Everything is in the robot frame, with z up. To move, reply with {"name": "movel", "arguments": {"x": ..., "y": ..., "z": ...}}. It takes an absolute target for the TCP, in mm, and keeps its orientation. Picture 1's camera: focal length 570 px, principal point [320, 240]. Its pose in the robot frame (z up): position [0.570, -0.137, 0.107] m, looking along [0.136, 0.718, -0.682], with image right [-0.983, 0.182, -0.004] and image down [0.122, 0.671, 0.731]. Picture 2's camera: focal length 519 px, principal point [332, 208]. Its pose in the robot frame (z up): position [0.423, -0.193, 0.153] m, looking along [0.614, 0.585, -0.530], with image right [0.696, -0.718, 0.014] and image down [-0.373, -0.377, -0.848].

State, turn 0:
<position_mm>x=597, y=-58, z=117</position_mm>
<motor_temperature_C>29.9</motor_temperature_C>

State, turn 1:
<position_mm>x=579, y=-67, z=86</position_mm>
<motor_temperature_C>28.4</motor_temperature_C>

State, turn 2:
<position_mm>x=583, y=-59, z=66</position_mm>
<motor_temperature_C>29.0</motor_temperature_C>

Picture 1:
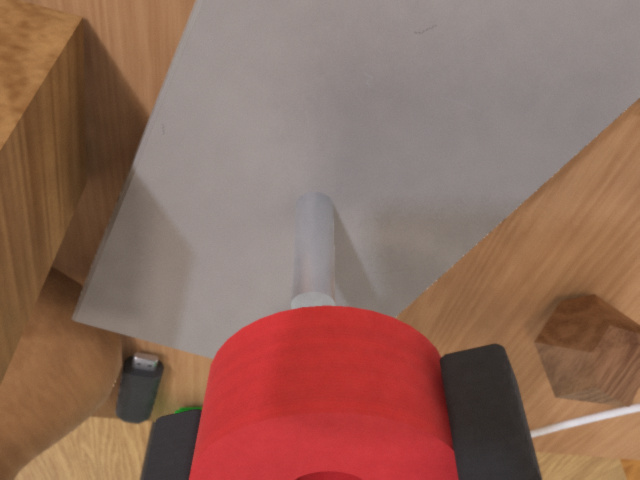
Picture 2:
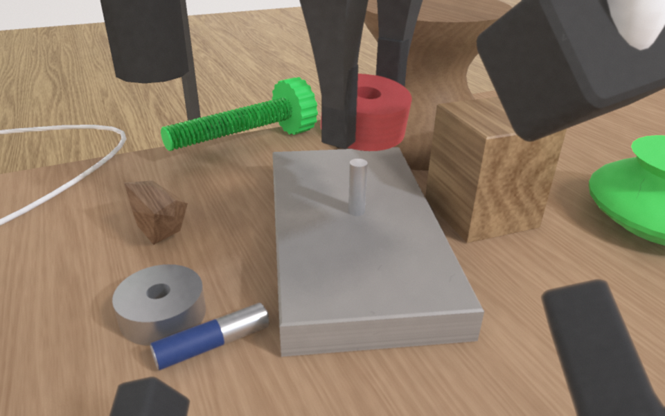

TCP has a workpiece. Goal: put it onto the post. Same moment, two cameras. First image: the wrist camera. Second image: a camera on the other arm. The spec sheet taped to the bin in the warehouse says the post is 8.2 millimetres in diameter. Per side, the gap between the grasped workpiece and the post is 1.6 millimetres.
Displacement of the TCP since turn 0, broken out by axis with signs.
x=-14, y=-1, z=-51
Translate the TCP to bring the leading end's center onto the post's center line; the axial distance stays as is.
{"name": "movel", "arguments": {"x": 586, "y": -55, "z": 66}}
